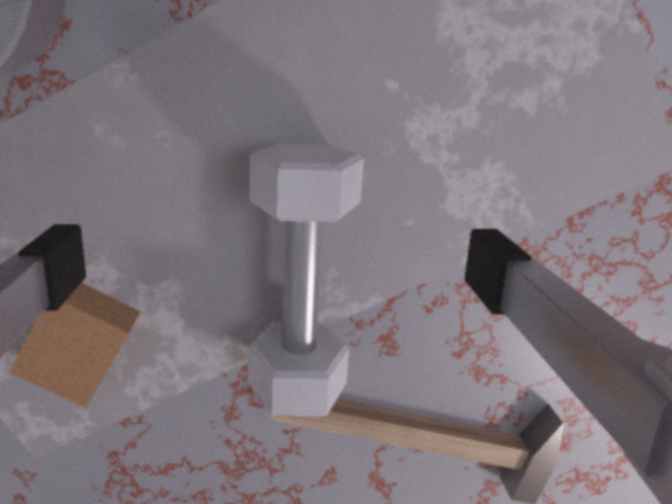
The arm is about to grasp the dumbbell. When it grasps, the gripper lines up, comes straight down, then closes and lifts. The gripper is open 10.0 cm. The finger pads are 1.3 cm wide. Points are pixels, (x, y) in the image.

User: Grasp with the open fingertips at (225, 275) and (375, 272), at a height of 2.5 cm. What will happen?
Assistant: It's held firmly, and lifts cleanly.
